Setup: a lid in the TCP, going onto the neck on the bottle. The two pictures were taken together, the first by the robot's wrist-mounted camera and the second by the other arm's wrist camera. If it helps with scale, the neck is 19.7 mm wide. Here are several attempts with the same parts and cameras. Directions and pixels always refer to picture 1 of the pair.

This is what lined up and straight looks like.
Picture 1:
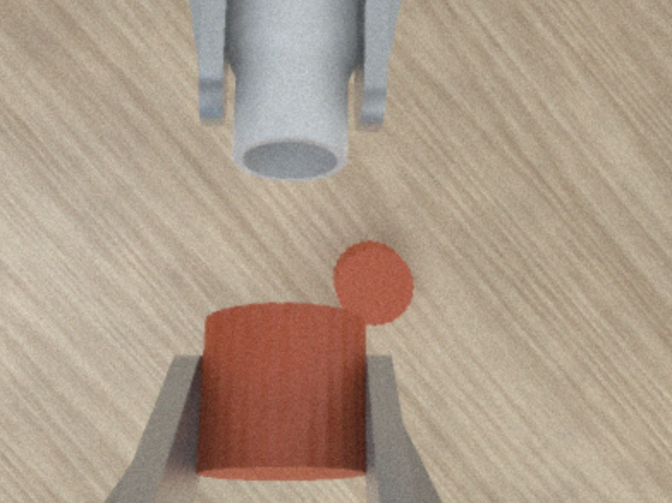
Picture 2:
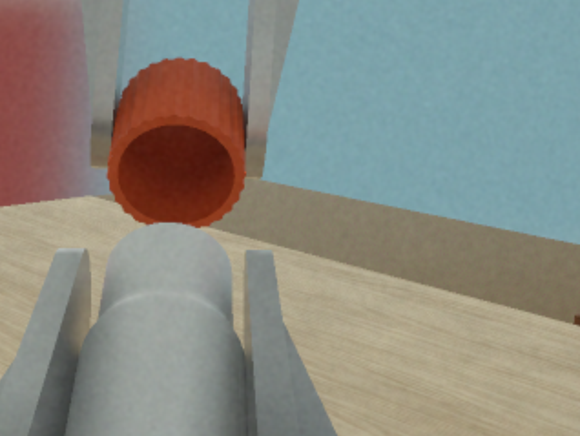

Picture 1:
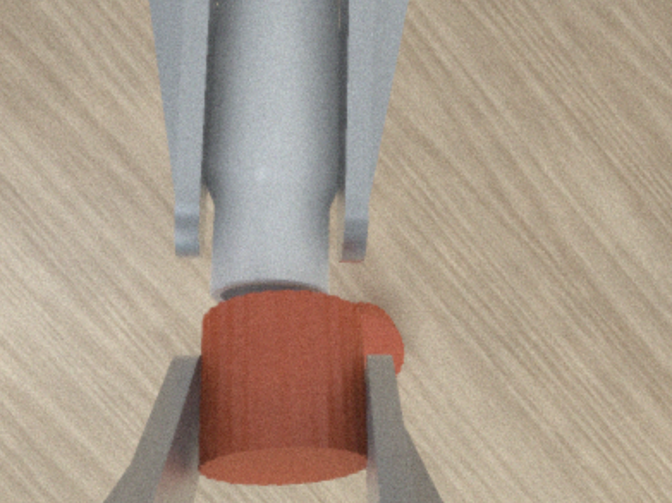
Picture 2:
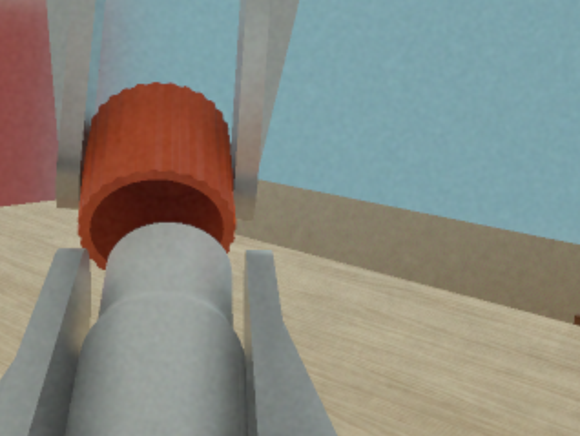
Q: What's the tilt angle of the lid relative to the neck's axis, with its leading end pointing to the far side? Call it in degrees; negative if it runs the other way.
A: 8
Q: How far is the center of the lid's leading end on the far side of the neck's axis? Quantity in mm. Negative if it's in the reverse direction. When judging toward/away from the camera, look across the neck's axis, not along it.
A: -5
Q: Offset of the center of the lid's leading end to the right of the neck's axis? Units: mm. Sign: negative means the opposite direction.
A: 2
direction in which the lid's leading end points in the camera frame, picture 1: [-0.06, -0.86, 0.51]
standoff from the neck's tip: 5 mm

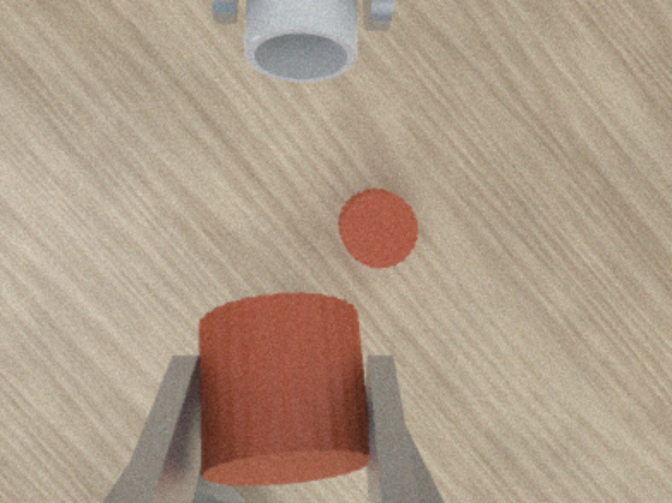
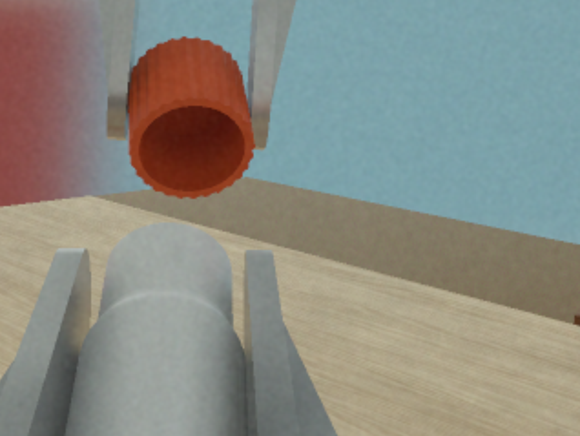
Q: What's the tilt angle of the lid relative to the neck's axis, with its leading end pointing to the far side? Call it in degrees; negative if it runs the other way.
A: 6
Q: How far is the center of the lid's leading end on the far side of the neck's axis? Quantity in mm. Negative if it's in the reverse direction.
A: 5
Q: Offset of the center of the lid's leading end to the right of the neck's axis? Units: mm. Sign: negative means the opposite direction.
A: -3
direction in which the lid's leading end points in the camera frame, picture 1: [-0.10, -0.87, 0.48]
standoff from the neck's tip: 45 mm

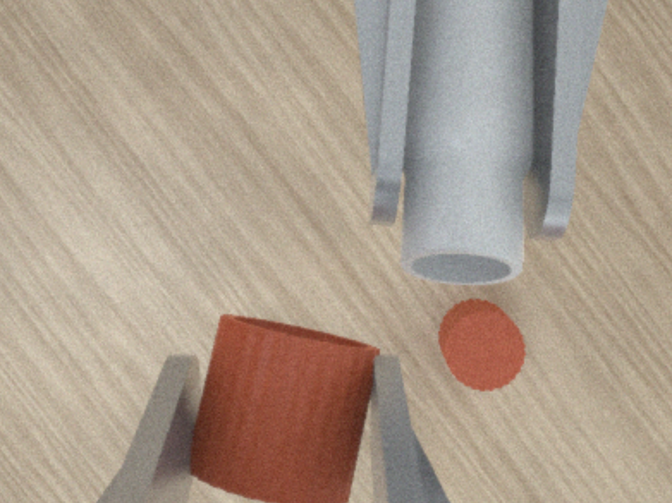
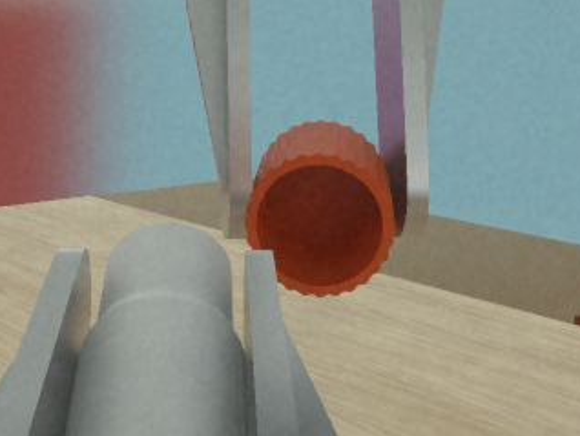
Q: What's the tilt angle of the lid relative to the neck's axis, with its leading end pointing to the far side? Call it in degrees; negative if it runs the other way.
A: -15
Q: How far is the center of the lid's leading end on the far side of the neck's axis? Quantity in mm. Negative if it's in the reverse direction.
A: -2
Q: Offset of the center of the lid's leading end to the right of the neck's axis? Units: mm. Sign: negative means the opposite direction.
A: -24
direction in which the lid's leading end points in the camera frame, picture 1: [0.21, -0.97, 0.14]
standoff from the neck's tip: 12 mm

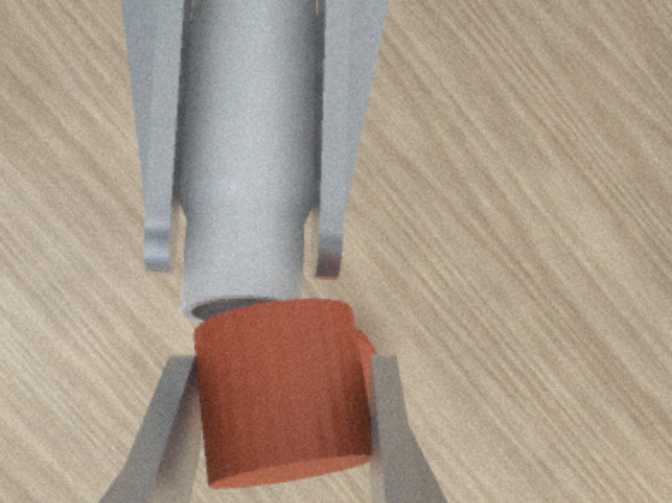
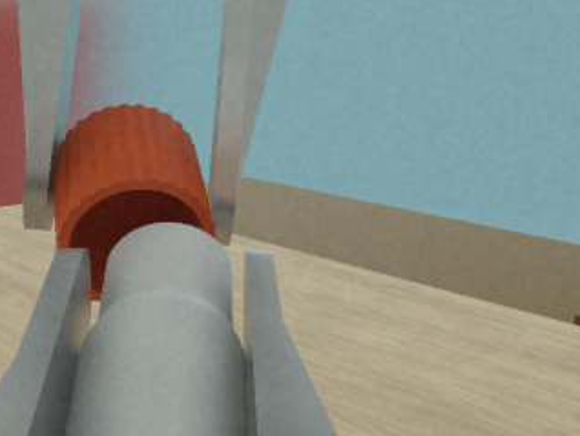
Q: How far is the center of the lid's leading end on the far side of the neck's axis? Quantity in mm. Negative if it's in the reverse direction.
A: -3
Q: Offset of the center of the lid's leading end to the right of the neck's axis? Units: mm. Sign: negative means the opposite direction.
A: 5
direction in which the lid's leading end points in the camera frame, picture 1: [-0.17, -0.90, 0.41]
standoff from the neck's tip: 2 mm

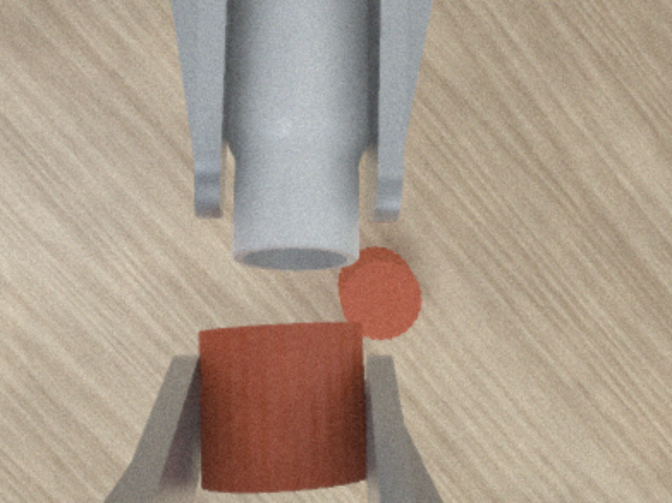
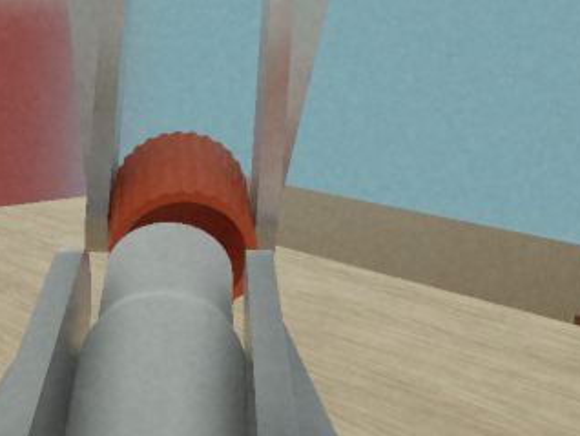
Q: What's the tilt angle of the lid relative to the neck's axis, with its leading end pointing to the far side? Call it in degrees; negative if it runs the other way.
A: -5
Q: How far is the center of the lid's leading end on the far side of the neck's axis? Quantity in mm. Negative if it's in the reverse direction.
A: 5
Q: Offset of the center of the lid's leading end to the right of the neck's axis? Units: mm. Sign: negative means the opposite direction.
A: -2
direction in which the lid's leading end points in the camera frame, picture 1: [-0.06, -0.97, 0.23]
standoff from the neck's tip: 10 mm
